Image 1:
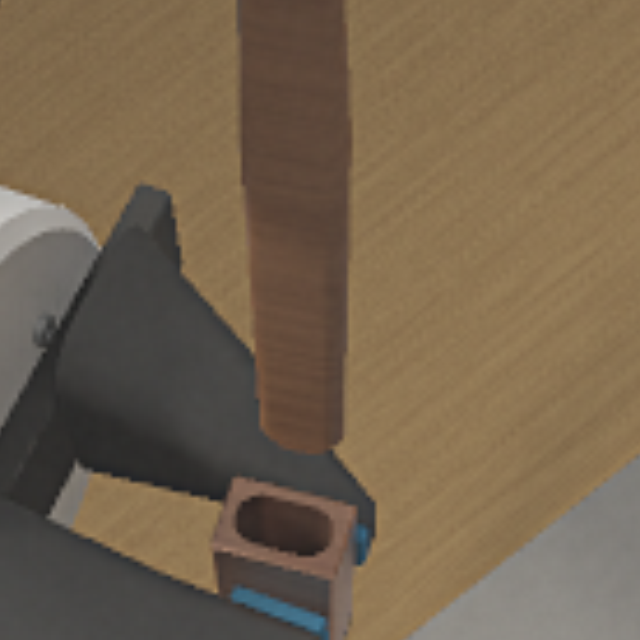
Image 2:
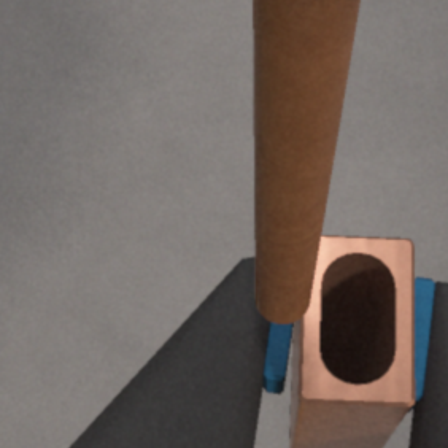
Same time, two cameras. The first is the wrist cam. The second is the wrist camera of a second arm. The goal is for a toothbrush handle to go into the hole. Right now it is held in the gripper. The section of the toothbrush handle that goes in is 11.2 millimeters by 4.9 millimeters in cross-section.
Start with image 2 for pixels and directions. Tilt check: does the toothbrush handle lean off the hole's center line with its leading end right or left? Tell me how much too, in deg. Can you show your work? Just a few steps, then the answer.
Leading end at x=281, y=278
30 mm back along its center line: x=292, y=121
If it were straight, that would be at x=289, y=120
The difference has a component of 2.9 px right
At about 15.78 px/mm, that's 2.9 / 15.78 = 0.2 mm
Its tail end leans asin(0.2 / 30) = 0° that way
Final answer: 0 degrees

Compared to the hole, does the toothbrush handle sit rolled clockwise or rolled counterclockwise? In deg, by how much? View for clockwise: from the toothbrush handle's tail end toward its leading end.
counterclockwise, 3 degrees
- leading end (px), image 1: x=302, y=442
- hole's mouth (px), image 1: x=283, y=525
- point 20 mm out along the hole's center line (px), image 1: x=280, y=454
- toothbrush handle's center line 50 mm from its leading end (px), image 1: x=296, y=205
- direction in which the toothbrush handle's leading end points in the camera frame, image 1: [0.00, 0.38, 0.92]
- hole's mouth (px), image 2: x=357, y=317
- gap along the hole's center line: 9.6 mm
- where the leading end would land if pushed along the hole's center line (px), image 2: x=279, y=310
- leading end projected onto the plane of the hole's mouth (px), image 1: x=303, y=476

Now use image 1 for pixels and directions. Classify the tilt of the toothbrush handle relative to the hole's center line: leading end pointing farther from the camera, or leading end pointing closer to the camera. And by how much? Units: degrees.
0 degrees
